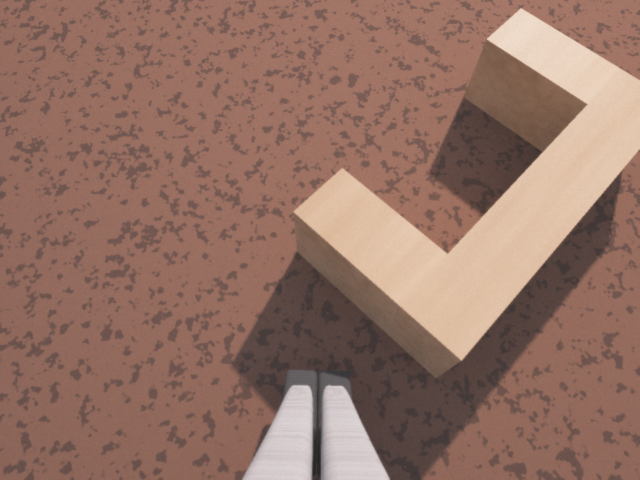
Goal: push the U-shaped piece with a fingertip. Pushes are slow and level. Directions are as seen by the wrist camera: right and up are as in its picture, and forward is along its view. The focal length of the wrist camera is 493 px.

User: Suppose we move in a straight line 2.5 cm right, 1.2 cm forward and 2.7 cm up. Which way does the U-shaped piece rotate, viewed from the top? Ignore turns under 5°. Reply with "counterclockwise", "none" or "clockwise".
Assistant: none
